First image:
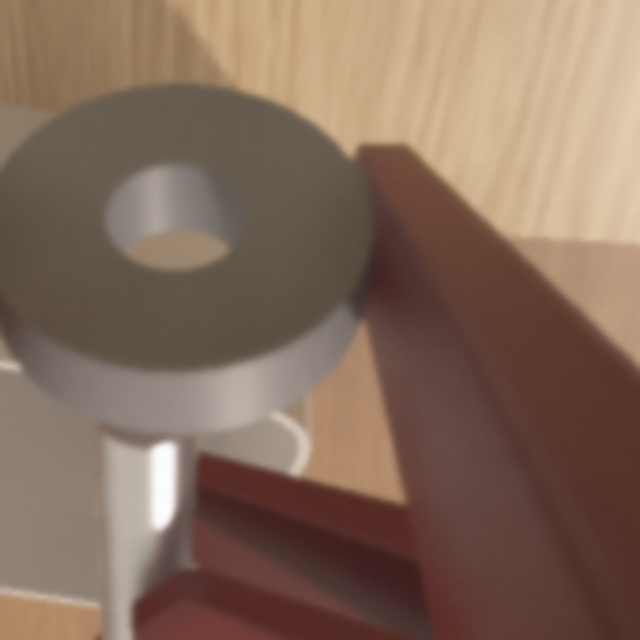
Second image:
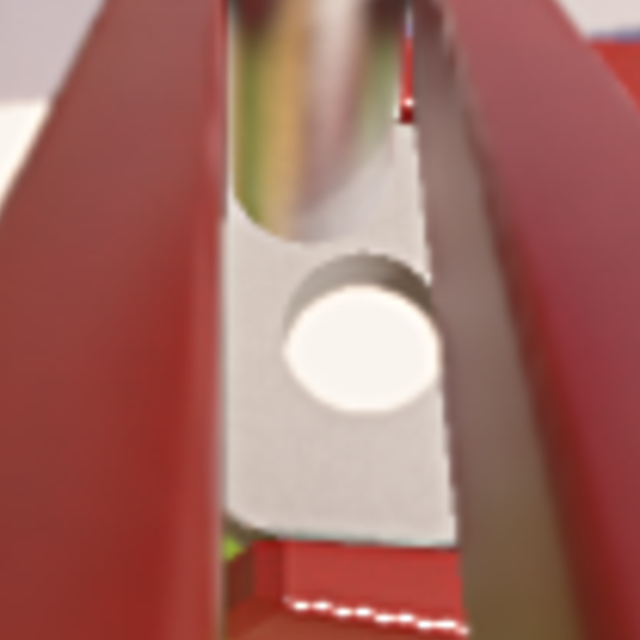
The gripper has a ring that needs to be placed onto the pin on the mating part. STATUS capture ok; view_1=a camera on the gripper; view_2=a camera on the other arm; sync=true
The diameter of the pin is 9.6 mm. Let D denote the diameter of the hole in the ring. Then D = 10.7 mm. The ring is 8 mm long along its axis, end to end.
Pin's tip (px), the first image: [145, 405]
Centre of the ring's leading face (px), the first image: [177, 280]
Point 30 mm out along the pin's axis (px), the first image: [146, 168]
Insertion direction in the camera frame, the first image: [0.01, 0.72, 0.69]
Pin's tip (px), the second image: [310, 167]
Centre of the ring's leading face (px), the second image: [364, 331]
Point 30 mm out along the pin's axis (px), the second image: [300, 339]
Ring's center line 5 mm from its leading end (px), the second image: [363, 353]
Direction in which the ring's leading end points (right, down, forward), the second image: [-0.03, -0.43, -0.90]
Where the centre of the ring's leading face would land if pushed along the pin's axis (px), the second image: [379, 206]
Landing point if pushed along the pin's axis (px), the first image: [174, 441]
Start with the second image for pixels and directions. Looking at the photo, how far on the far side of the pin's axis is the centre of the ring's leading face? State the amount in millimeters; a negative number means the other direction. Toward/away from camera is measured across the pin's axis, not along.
-2
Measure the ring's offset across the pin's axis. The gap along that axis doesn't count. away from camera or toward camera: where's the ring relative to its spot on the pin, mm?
toward camera, 2 mm
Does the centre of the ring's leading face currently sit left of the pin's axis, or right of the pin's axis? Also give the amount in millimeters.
Right, 4 mm
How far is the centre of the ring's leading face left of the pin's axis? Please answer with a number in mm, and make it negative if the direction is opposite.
-4
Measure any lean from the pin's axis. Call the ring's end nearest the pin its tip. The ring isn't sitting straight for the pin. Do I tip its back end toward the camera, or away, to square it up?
Toward
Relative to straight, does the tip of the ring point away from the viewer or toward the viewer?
toward
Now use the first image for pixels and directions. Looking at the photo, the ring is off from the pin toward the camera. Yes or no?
Yes
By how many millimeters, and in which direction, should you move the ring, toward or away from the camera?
4 mm away from the camera
